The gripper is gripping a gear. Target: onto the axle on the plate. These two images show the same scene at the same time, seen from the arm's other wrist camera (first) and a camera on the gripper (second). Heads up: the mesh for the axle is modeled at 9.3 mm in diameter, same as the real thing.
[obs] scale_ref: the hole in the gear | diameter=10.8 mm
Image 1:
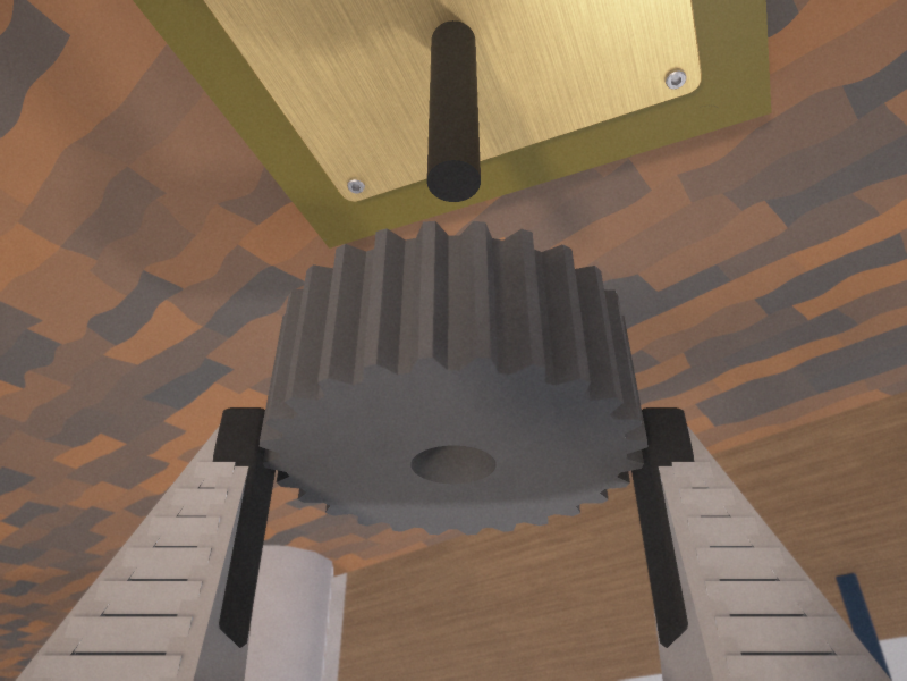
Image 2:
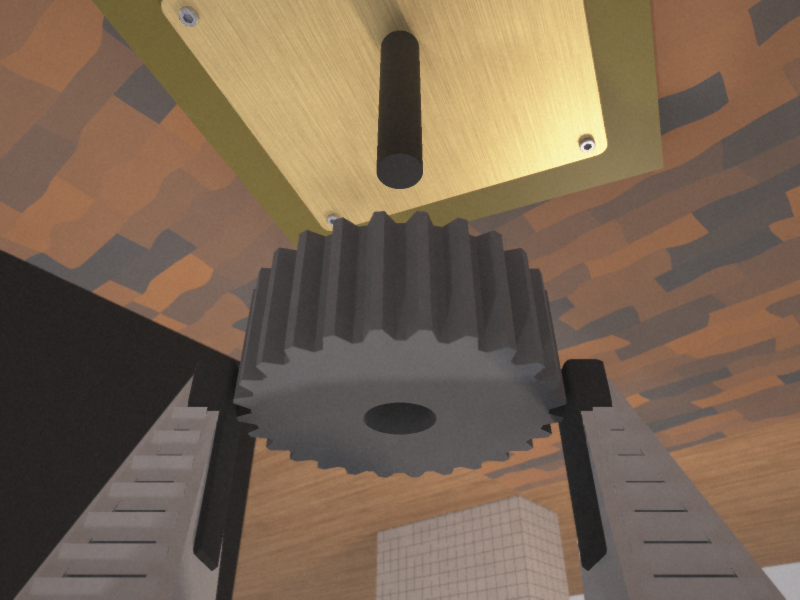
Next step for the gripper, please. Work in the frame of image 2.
It's lined up and straight, so guide it straight on.
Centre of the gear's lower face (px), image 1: x=453, y=343
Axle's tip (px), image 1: x=453, y=181
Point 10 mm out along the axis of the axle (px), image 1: x=453, y=223
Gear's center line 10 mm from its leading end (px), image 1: x=453, y=403
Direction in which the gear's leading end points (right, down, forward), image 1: [0.00, -0.81, 0.59]
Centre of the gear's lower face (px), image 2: x=399, y=313
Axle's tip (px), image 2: x=399, y=171
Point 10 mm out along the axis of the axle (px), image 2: x=399, y=208
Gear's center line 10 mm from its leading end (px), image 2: x=399, y=365
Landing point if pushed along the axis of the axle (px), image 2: x=400, y=171
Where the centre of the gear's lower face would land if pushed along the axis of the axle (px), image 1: x=453, y=181

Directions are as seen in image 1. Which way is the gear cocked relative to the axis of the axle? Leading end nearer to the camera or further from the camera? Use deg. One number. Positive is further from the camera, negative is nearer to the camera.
0
